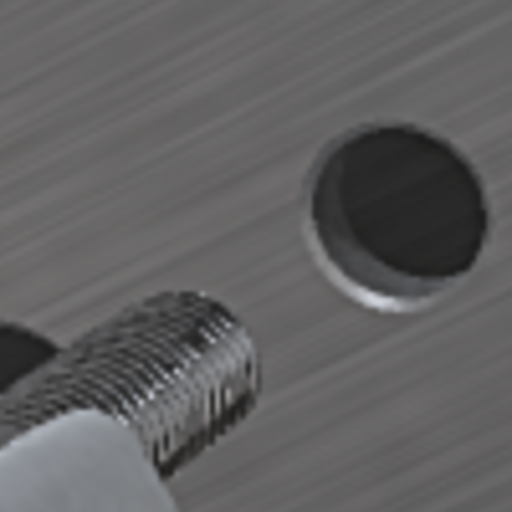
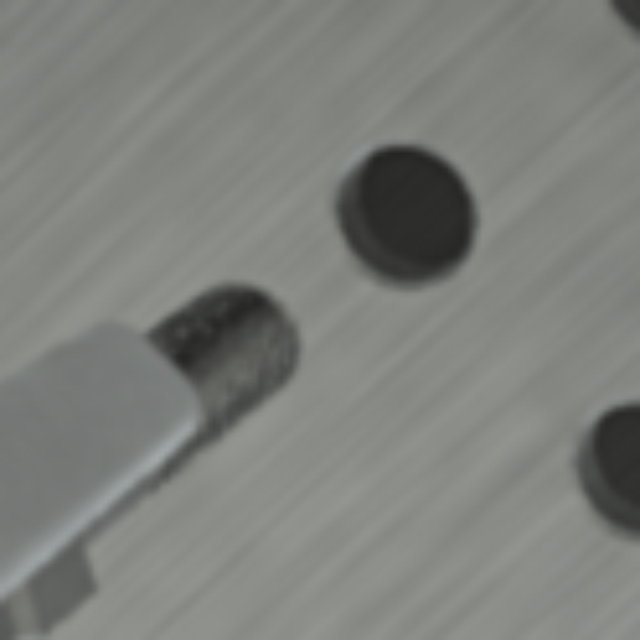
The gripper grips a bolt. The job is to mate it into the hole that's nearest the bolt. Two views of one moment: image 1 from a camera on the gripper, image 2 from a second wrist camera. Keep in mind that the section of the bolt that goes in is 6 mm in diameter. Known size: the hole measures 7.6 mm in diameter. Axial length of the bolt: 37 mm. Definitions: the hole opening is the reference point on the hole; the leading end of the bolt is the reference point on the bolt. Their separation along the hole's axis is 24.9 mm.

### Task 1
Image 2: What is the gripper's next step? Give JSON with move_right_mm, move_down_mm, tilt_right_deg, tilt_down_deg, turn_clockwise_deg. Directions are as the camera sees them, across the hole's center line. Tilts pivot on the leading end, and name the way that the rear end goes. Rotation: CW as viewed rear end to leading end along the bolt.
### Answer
{"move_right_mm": -0.2, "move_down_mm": -0.2, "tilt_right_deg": 0, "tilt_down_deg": 0, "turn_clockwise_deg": 0}
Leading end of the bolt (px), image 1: (186, 363)
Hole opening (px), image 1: (396, 216)
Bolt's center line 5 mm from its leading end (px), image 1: (138, 398)
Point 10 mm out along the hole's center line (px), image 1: (319, 273)
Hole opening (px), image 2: (402, 215)
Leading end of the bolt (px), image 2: (243, 340)
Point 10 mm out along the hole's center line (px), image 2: (341, 260)
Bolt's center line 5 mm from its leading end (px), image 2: (204, 369)
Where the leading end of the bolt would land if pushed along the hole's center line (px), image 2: (405, 218)
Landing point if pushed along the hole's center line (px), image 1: (393, 211)
